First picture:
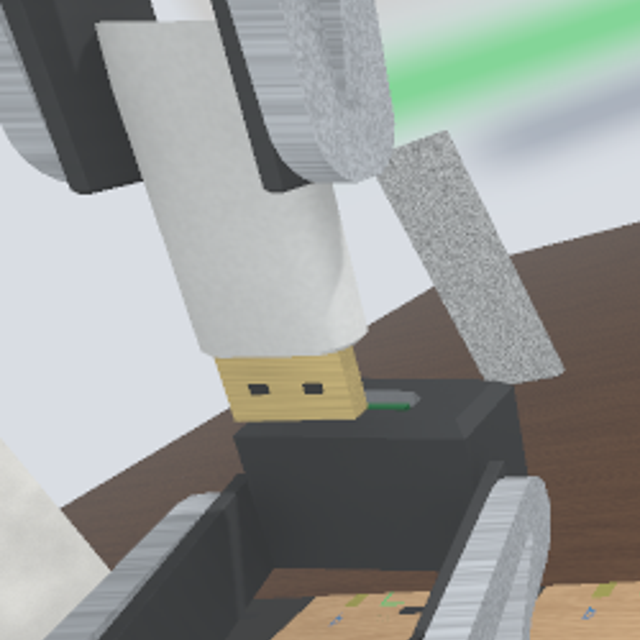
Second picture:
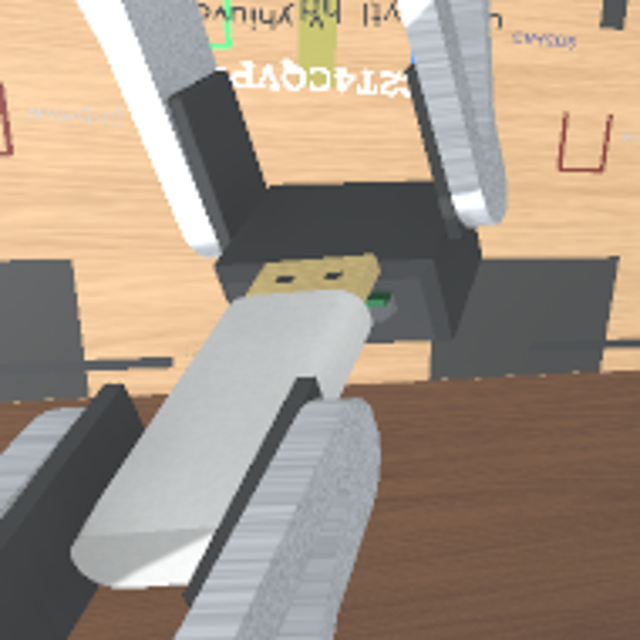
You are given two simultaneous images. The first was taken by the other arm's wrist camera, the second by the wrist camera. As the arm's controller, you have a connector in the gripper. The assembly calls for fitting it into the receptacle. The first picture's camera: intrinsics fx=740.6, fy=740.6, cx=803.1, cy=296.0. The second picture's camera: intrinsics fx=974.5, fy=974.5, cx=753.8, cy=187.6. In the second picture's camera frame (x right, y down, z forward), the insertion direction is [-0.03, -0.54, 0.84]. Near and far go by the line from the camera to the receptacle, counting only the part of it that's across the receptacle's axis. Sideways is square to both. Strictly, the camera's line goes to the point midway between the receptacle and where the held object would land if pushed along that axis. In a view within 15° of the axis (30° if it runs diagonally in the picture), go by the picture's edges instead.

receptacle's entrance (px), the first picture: [364, 399]
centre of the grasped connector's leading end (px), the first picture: [307, 411]
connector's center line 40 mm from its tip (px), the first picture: [205, 61]
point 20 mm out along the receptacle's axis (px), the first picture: [329, 254]
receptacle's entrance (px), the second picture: [342, 308]
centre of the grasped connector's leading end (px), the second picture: [326, 271]
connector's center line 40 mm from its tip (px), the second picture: [183, 524]
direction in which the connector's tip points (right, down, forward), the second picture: [-0.03, -0.53, 0.85]
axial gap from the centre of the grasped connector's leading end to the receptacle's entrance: 3 mm
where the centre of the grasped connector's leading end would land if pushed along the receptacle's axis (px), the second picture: [334, 257]
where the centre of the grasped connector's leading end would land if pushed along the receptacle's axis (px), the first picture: [313, 433]
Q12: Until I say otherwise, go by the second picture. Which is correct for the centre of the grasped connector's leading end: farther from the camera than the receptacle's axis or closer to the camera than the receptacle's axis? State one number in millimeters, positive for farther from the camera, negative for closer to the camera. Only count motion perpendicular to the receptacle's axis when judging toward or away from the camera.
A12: -8
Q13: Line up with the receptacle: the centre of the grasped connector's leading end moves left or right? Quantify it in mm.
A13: right, 4 mm
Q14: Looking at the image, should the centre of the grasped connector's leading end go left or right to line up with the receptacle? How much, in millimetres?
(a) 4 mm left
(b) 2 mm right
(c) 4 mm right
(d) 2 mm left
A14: c
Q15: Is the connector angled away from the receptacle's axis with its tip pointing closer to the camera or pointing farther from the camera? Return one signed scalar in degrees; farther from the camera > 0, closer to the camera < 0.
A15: 1
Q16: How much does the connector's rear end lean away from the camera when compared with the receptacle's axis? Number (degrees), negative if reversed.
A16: -1
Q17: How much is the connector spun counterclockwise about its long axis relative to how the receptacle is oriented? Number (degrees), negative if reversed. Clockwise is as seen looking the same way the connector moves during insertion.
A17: 3
